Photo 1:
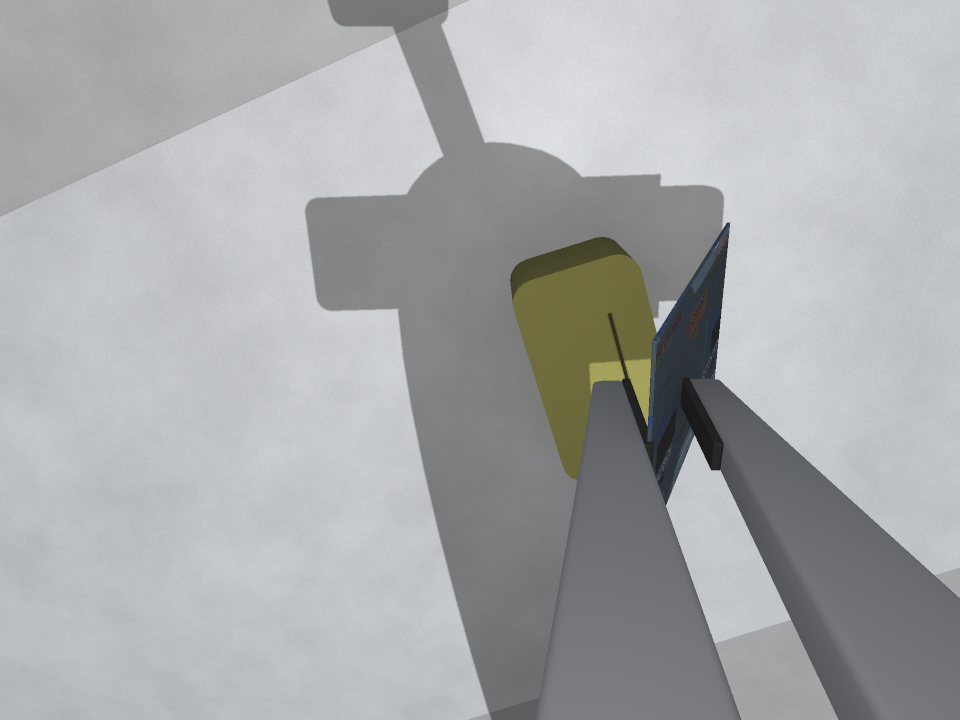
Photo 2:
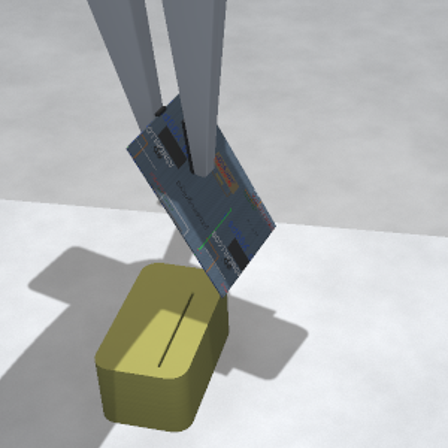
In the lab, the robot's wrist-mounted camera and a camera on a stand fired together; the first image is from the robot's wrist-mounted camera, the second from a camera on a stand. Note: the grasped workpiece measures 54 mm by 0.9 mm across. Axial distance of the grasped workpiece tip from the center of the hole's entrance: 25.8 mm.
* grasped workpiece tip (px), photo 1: (720, 308)
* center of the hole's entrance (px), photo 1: (628, 383)
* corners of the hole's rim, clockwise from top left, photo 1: (608, 317), (612, 316), (646, 445), (643, 446)
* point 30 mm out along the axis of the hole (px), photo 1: (646, 418)
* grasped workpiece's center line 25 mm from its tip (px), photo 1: (704, 341)
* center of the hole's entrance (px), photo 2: (176, 328)
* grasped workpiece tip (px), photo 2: (250, 261)
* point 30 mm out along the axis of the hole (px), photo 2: (172, 280)
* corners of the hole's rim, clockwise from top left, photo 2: (191, 293), (193, 294), (160, 364), (158, 364)
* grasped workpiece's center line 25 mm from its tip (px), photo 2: (225, 220)
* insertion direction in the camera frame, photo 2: [-0.02, 0.78, 0.63]
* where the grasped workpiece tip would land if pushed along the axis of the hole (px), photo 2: (251, 301)
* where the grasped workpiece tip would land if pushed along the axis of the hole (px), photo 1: (696, 288)
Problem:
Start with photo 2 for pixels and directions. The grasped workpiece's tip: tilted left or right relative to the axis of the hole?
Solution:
right
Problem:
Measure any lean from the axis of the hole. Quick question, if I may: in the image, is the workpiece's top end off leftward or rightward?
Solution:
It is off 26° leftward.
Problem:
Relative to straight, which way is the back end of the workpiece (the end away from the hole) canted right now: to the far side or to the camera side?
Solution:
Far side
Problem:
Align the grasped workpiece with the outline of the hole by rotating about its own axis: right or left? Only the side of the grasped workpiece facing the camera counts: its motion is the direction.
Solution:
right
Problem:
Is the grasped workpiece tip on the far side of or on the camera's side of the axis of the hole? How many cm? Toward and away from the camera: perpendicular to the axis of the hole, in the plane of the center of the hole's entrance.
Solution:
1.6 cm to the far side
